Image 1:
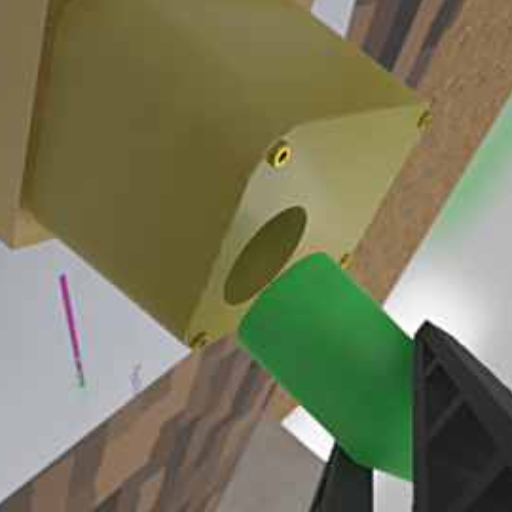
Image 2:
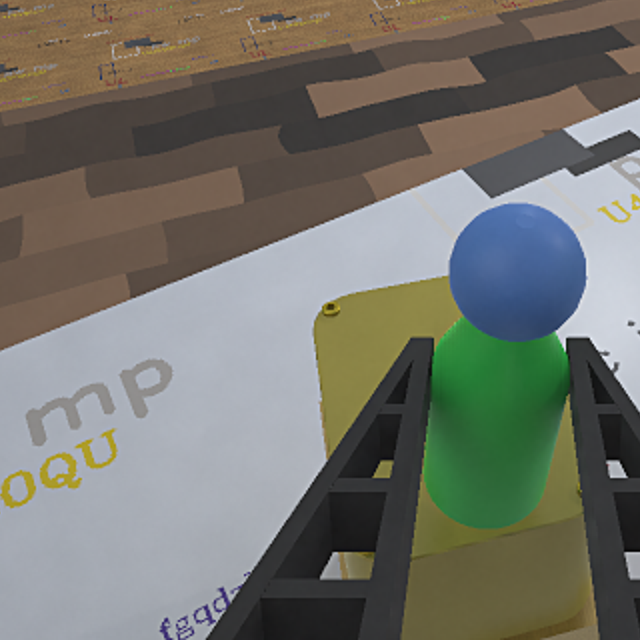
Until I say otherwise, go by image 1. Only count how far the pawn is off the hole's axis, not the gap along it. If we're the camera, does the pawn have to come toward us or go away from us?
away from us

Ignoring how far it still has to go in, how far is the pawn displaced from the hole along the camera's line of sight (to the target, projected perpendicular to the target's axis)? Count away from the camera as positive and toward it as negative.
-12.3 mm

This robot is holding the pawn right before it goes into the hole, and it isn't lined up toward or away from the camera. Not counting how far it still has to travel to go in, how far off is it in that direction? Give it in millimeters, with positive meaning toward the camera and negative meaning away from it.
+12.3 mm

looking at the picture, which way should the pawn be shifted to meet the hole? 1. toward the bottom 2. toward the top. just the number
2

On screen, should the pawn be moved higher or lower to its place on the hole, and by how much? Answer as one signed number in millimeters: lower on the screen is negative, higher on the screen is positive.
+4.5 mm

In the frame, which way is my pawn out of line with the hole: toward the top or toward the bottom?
bottom

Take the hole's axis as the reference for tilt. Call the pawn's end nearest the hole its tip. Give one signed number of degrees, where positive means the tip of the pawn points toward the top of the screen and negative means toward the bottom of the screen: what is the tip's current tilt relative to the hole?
5.9

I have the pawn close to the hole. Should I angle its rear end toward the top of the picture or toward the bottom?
Top
